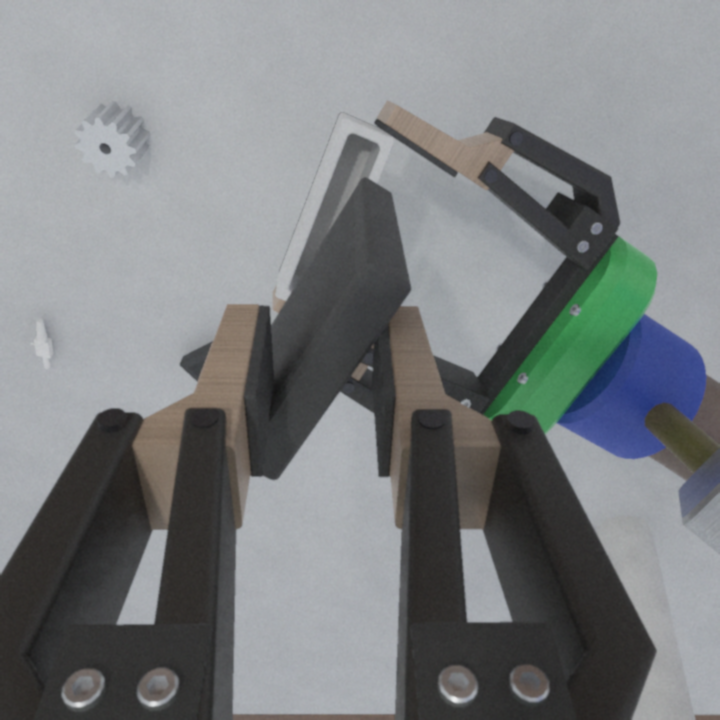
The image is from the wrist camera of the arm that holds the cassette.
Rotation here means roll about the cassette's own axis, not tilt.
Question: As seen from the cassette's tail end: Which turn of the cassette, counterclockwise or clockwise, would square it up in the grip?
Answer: counterclockwise

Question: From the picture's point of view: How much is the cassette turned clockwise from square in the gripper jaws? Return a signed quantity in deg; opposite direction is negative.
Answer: +30

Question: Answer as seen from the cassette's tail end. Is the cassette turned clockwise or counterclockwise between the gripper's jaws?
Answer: clockwise
